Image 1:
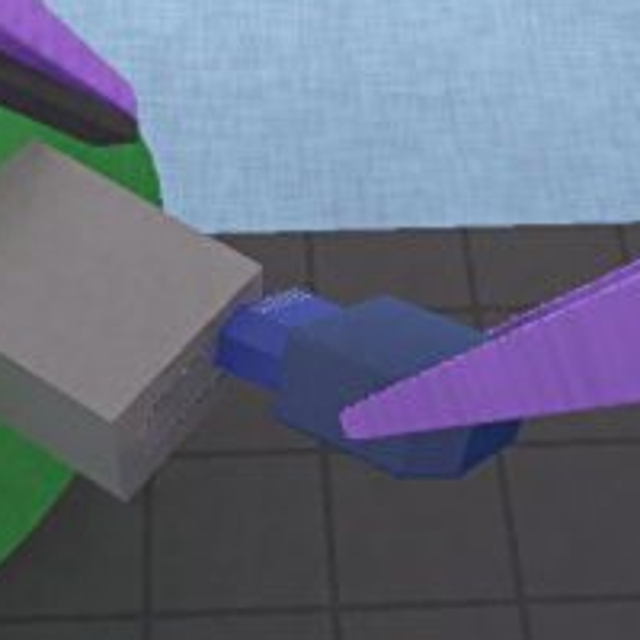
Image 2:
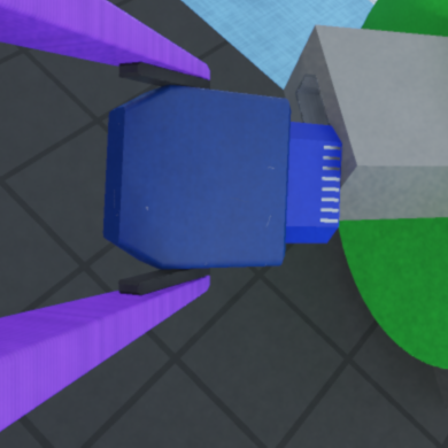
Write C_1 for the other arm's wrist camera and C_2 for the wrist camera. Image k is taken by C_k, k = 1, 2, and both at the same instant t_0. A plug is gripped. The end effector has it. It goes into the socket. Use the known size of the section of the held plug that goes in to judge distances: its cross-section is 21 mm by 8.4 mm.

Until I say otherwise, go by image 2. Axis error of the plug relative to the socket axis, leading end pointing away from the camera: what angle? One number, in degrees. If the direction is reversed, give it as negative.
8
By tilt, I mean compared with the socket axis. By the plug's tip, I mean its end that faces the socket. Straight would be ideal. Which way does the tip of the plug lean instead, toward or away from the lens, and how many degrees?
Away from the lens, 8°
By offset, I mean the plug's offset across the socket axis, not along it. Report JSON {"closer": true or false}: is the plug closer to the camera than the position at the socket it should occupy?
{"closer": true}
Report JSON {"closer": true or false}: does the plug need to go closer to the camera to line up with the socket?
{"closer": false}
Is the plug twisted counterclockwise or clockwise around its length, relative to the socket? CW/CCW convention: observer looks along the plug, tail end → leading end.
Clockwise
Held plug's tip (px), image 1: (259, 323)
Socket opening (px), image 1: (193, 385)
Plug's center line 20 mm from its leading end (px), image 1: (377, 374)
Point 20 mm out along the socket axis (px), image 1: (310, 456)
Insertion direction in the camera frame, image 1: [-0.81, -0.50, 0.30]
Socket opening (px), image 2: (315, 122)
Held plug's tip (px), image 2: (328, 184)
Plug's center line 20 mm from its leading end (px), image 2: (226, 179)
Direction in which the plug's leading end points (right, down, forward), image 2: [0.87, 0.05, 0.48]
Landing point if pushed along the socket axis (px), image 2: (333, 184)
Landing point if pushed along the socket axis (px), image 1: (253, 319)
